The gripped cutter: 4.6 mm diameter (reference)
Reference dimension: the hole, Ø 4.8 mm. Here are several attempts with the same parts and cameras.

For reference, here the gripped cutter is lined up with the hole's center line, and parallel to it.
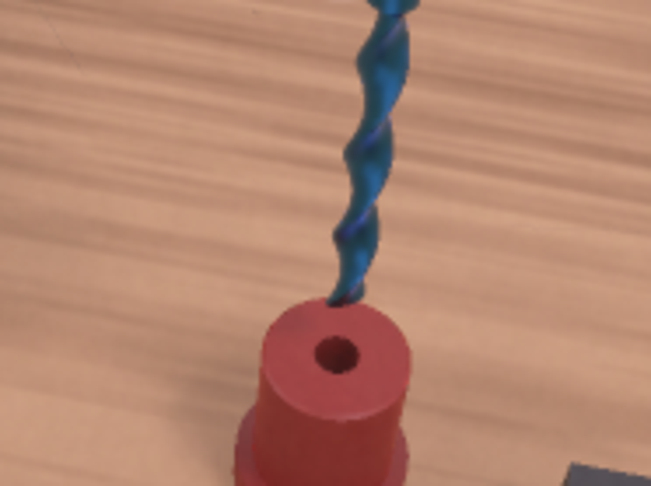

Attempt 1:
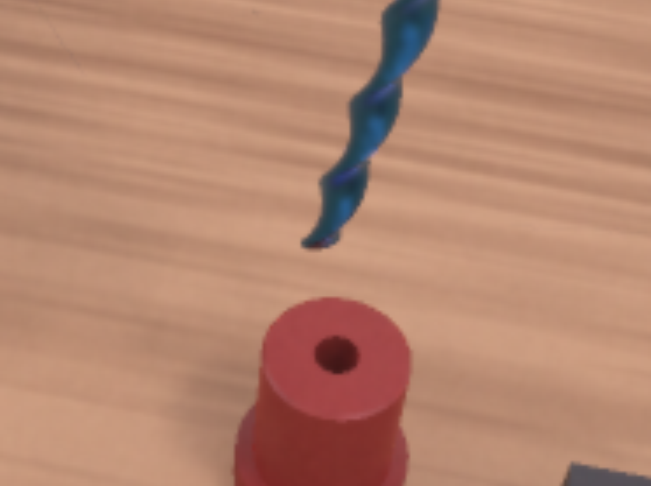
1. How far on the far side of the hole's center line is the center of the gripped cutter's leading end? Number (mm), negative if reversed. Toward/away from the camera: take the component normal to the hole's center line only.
3.7
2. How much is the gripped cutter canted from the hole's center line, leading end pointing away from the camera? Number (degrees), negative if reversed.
3
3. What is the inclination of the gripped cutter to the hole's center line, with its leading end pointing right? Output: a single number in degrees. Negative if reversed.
-9
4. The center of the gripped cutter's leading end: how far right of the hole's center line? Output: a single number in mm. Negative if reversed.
-3.3
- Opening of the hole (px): (336, 354)
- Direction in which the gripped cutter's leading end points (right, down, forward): [-0.17, 0.57, 0.80]
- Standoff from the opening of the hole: 13.7 mm

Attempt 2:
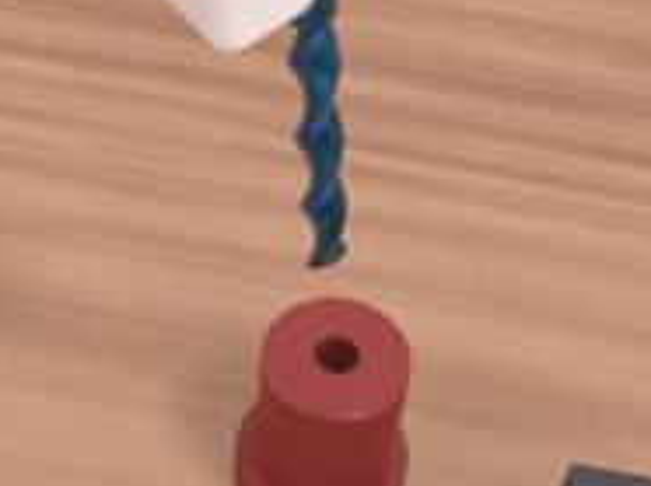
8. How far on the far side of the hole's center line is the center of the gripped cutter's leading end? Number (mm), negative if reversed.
3.1
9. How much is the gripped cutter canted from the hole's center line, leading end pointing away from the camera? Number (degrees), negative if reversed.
10
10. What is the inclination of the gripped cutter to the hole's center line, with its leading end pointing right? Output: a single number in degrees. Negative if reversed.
6
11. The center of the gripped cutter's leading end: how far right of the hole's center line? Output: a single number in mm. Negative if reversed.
-2.5
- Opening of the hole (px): (336, 354)
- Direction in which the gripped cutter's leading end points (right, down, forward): [0.10, 0.51, 0.86]
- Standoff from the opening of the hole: 12.0 mm

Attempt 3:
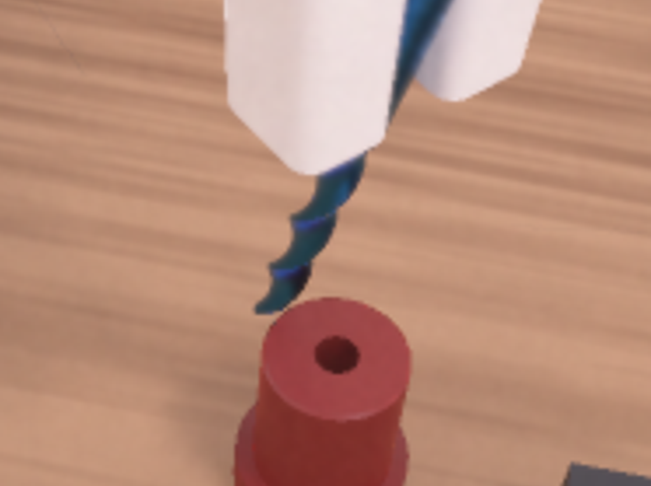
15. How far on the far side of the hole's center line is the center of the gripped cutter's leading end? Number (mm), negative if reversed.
5.2
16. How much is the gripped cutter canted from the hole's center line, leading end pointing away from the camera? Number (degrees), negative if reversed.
14
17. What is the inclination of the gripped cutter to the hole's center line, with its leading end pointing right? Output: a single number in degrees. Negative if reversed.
-9
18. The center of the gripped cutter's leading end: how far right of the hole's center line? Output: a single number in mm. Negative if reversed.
-7.5
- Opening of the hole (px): (336, 354)
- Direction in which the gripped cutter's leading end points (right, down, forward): [-0.15, 0.42, 0.90]
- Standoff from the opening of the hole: 0.4 mm

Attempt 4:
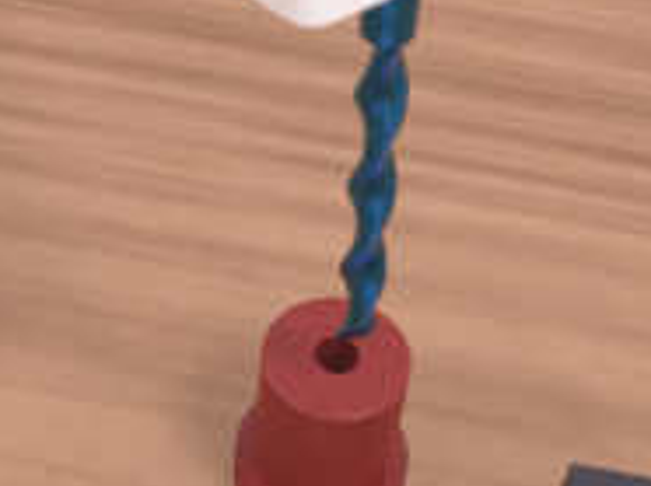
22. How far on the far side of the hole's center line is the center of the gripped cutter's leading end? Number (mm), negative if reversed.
-3.9
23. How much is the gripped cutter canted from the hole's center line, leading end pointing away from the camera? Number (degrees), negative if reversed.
0
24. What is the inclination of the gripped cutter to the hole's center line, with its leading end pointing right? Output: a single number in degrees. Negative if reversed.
2
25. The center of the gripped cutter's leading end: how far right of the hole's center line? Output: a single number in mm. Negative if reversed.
1.6
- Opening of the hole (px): (336, 354)
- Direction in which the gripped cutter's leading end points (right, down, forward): [0.01, 0.64, 0.77]
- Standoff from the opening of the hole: 10.0 mm

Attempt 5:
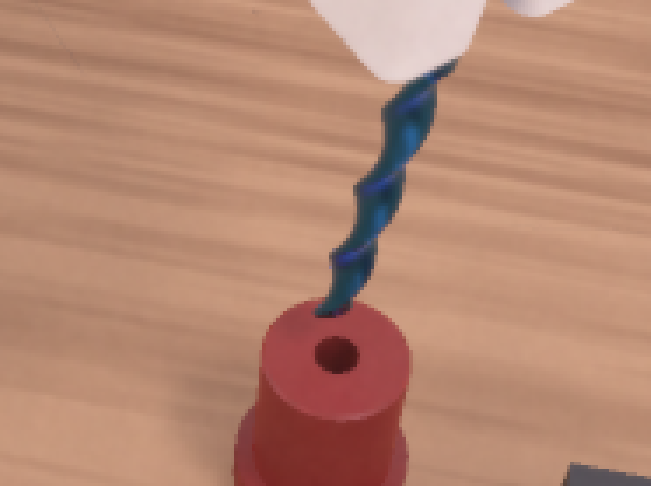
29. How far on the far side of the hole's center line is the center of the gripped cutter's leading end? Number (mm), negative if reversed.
0.9
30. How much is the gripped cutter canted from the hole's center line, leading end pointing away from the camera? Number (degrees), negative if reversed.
5
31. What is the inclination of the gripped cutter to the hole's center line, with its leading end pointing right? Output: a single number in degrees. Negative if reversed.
-7
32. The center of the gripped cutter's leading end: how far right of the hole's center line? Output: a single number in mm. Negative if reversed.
-1.1
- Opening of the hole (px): (336, 354)
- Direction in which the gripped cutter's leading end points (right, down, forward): [-0.13, 0.55, 0.82]
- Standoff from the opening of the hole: 6.6 mm
